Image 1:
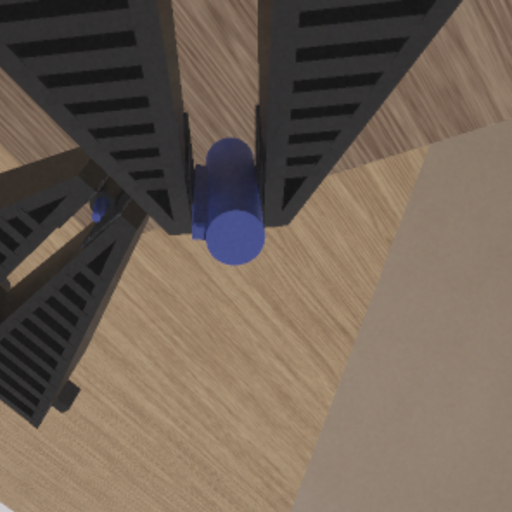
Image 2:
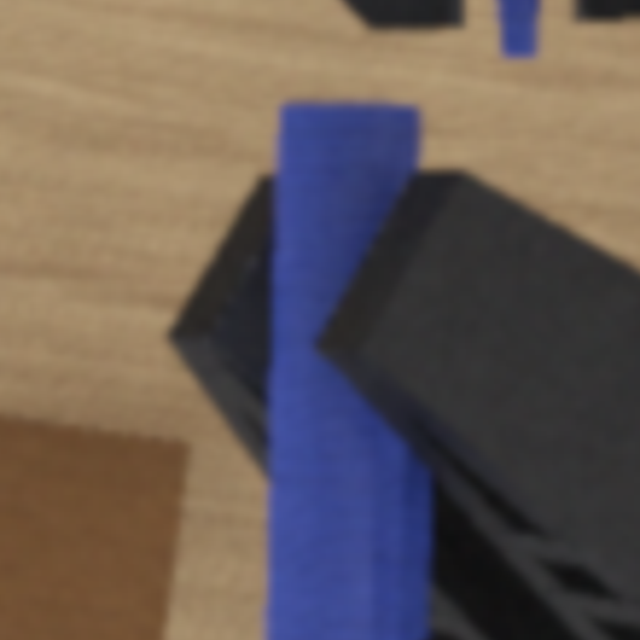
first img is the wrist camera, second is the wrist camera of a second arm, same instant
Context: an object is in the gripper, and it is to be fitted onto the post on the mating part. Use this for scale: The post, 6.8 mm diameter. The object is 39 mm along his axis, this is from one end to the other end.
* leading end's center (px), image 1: (229, 161)
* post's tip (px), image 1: (96, 217)
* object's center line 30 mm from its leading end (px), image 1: (233, 218)
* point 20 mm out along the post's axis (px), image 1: (80, 253)
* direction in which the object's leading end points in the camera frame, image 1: [0.05, -0.59, 0.80]
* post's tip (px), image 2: (520, 56)
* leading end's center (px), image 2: (350, 105)
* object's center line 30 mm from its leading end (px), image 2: (338, 530)
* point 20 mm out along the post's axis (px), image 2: (529, 399)
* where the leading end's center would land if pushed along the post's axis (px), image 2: (349, 99)
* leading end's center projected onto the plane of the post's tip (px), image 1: (229, 160)
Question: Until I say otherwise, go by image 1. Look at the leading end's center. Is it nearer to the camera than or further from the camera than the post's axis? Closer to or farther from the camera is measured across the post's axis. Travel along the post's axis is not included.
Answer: nearer
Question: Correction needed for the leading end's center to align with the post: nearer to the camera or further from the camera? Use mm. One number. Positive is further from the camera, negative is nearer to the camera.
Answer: 20.8
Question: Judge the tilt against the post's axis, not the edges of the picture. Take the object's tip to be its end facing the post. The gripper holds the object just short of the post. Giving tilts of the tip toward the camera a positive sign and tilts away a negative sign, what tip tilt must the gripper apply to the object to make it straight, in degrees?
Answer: -2°
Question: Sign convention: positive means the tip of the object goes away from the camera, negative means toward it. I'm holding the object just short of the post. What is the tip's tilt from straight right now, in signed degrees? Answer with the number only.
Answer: -2
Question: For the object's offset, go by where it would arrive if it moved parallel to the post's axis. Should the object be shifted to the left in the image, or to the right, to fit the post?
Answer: It should be shifted to the left.
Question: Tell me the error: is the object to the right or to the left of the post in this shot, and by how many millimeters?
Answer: To the right, 24.5 millimeters
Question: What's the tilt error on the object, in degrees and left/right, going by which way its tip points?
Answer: 3° left
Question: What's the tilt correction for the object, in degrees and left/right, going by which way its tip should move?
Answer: 3° right
